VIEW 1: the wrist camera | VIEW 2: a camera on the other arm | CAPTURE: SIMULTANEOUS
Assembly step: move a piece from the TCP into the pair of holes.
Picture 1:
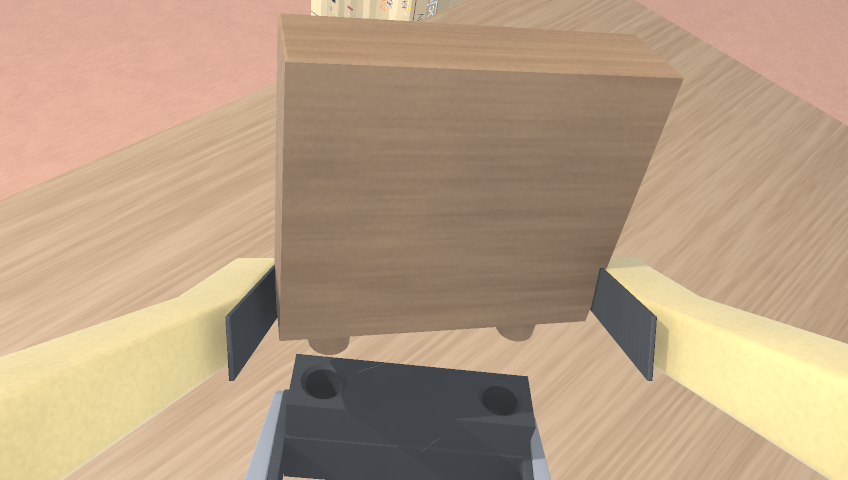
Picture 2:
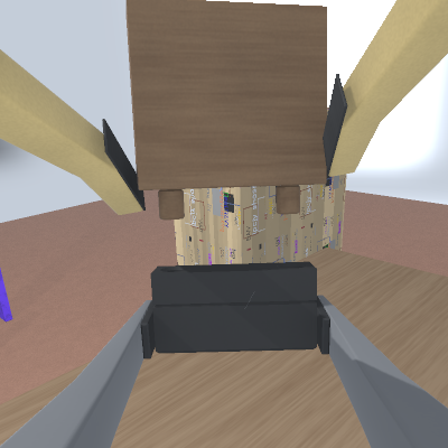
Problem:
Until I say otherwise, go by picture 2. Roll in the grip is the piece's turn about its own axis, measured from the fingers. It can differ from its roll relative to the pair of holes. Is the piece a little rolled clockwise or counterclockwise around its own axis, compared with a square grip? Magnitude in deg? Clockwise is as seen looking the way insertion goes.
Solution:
counterclockwise, 13°

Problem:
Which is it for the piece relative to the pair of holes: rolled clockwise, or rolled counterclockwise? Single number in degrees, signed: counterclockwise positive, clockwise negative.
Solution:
13

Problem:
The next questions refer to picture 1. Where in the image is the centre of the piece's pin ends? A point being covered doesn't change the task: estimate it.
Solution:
[424, 335]

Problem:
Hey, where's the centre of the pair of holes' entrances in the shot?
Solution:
[413, 389]

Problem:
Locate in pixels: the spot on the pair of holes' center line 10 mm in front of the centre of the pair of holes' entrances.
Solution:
[419, 359]

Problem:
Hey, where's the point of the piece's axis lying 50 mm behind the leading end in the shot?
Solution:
[468, 123]

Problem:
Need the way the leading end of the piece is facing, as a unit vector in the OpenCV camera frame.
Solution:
[-0.14, 0.78, 0.61]

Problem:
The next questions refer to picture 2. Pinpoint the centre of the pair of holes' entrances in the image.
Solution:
[233, 267]

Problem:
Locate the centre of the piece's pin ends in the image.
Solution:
[231, 216]

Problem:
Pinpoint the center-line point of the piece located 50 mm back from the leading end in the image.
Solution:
[226, 58]

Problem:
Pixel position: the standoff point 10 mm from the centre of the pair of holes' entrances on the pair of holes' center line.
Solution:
[232, 238]

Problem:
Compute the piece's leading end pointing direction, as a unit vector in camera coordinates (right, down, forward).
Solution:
[0.03, 0.98, 0.17]

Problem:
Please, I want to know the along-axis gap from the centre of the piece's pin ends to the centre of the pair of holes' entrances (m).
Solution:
0.0175 m

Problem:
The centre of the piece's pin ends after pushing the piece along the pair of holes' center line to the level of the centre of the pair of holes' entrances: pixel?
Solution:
[233, 267]

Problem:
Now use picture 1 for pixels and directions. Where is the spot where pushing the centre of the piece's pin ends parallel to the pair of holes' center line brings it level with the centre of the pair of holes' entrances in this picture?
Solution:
[413, 389]
